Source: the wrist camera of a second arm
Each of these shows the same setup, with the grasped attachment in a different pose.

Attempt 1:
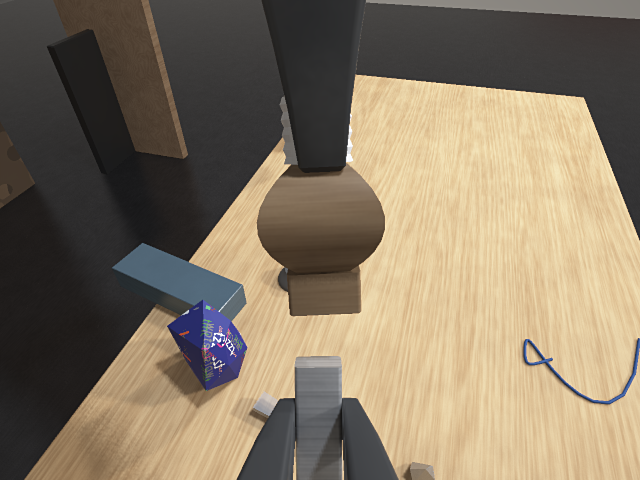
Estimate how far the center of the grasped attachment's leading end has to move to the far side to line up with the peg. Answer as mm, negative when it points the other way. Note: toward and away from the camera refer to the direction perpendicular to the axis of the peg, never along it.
0
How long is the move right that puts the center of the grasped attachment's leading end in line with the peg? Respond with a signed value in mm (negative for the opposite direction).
-2
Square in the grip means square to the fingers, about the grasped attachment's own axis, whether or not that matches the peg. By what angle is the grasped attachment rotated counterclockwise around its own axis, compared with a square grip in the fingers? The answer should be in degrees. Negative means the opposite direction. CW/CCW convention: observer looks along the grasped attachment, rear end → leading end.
0
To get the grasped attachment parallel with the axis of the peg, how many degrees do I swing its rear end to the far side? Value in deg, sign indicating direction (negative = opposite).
9
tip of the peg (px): (318, 361)

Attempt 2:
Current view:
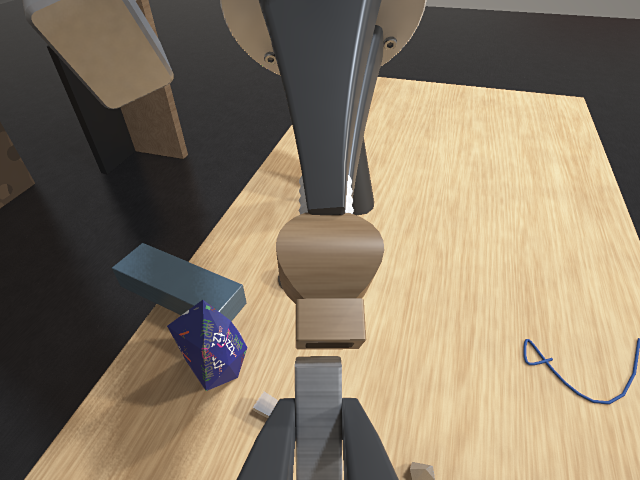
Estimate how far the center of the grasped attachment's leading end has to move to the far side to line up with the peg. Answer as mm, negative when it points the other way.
0
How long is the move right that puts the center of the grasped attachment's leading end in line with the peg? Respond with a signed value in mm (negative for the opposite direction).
-3
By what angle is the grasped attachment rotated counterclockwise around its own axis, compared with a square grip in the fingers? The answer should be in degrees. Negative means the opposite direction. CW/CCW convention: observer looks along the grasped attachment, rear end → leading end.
11
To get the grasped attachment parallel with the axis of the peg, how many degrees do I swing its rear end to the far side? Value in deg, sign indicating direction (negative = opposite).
-29
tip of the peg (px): (318, 361)

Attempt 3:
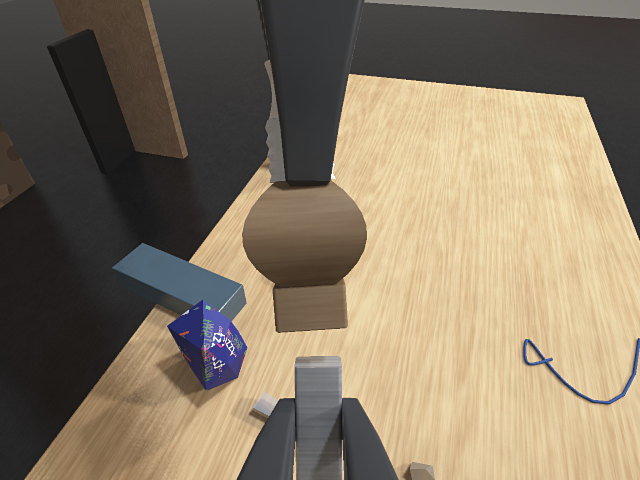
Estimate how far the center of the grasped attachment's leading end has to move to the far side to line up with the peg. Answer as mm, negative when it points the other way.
1
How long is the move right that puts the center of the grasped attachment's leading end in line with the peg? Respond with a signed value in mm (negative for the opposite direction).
1
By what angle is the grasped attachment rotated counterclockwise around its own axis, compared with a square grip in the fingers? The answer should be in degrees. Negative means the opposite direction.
-4
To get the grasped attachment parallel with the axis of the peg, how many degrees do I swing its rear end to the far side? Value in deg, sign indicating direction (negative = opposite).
0
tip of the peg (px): (318, 361)

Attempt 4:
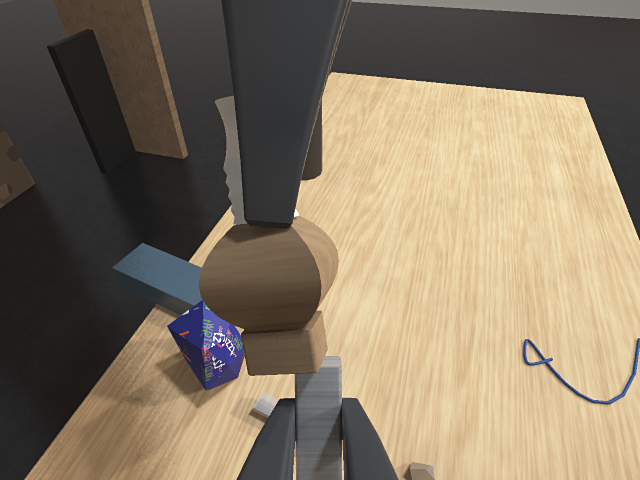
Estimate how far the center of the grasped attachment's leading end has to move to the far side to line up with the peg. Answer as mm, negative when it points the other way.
4
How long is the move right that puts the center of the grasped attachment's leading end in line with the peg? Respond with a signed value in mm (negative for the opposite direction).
6
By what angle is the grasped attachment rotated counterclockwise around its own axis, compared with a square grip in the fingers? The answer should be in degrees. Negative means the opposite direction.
-16
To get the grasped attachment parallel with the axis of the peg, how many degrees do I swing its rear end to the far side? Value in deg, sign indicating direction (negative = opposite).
3
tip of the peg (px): (318, 361)

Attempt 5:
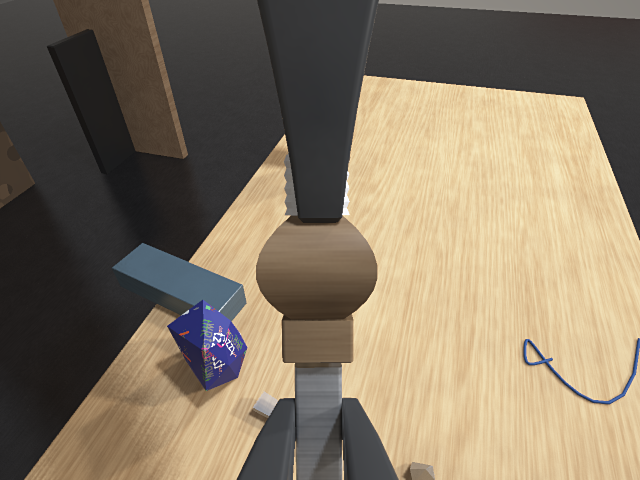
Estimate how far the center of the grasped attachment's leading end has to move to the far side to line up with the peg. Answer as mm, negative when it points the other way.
0
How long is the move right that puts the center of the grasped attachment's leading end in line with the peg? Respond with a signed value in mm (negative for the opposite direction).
0
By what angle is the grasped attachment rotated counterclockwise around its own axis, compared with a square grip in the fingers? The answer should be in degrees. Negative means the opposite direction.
0
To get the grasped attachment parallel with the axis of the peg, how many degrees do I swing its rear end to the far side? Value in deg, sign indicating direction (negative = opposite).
0
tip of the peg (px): (318, 361)

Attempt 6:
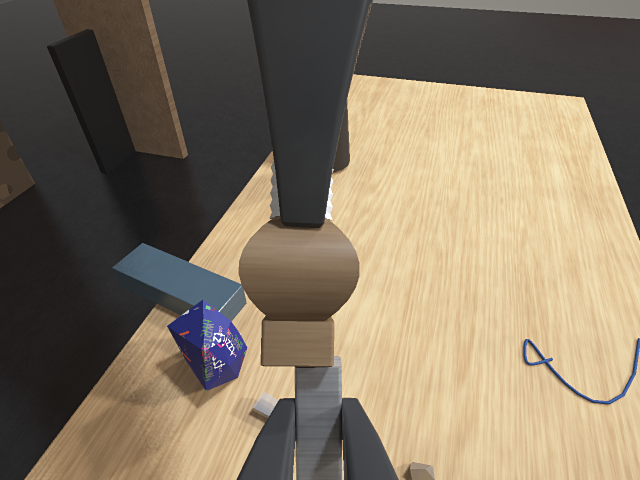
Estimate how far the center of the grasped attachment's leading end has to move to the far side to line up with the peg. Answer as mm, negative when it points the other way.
2
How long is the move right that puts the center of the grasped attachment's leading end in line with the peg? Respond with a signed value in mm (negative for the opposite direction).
5
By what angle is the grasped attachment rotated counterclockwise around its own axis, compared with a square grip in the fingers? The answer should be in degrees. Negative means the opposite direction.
3
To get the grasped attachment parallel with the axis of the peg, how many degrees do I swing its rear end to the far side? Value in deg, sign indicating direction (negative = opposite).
-9
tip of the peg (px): (318, 361)

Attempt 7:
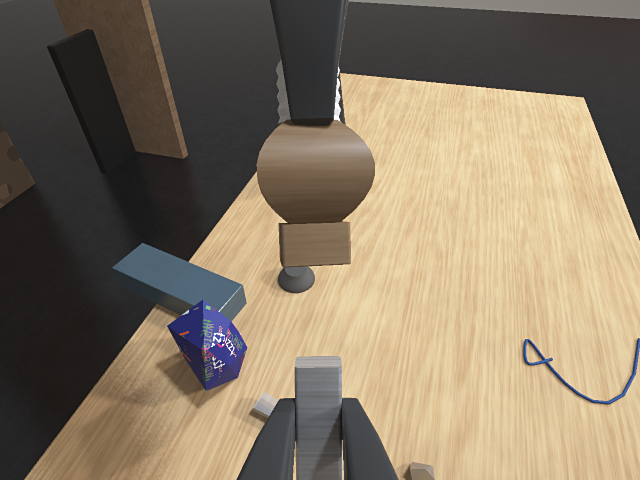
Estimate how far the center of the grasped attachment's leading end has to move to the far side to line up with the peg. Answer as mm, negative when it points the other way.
-3
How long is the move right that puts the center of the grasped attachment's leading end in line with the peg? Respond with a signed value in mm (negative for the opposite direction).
1
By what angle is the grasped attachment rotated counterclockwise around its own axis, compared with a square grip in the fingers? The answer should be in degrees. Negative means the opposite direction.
8
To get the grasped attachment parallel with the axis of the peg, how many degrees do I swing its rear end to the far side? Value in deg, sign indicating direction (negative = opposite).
-1
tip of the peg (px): (318, 361)

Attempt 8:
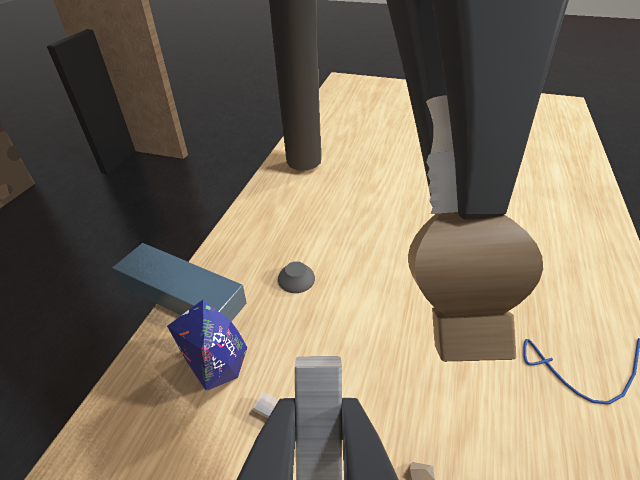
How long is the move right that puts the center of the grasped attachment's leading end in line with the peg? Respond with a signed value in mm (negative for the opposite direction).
-34
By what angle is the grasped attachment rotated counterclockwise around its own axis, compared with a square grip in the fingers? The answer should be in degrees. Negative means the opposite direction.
-15
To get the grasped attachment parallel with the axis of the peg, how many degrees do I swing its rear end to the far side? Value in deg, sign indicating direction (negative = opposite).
-2
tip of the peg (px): (318, 361)
